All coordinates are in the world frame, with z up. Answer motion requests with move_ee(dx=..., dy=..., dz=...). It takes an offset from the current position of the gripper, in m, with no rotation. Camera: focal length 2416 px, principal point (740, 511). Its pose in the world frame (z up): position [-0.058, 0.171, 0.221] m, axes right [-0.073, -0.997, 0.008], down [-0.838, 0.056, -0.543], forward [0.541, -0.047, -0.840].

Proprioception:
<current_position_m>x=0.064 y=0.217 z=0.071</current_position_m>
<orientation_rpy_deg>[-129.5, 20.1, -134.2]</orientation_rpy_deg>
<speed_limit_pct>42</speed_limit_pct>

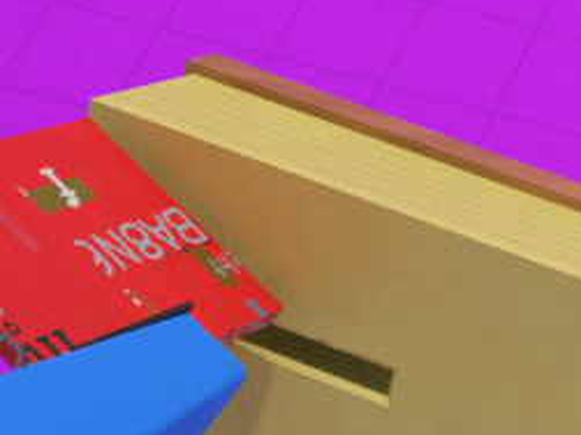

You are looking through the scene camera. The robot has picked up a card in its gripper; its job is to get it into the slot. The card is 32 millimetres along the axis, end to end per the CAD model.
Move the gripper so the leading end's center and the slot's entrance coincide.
move_ee(dx=-0.008, dy=-0.006, dz=-0.007)
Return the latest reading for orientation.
[-129.5, 20.1, -134.2]
